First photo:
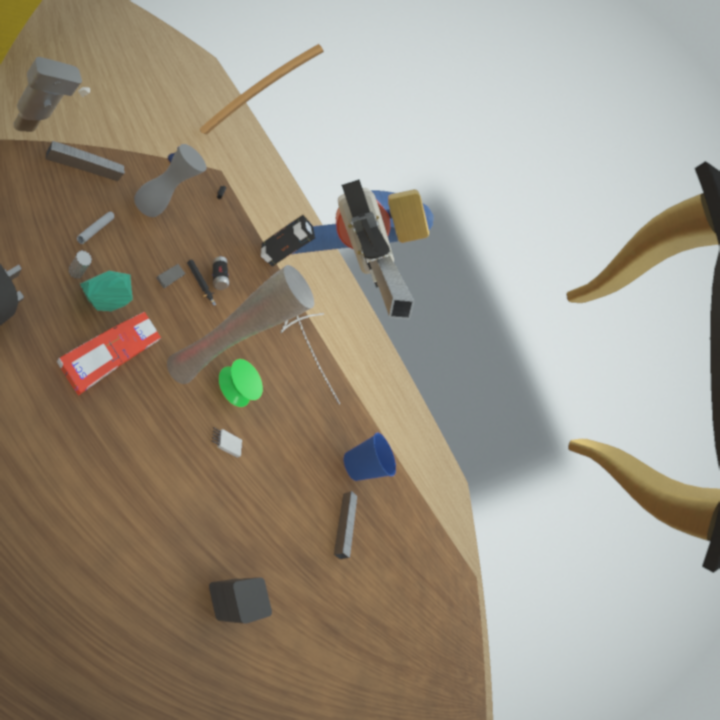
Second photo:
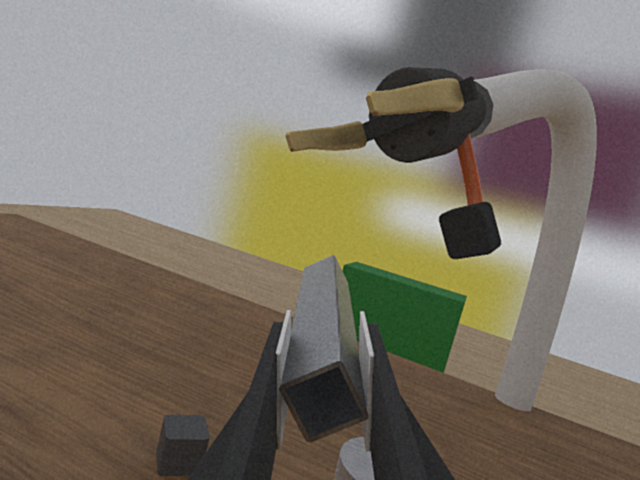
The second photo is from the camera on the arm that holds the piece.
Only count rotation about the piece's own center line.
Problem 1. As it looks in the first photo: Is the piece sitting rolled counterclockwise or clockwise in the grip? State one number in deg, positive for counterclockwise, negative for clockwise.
-26
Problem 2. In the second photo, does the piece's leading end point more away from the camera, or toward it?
away
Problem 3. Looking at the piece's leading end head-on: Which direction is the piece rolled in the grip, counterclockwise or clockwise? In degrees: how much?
clockwise, 26 degrees
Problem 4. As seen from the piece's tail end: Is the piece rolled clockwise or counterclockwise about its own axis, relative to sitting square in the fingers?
counterclockwise
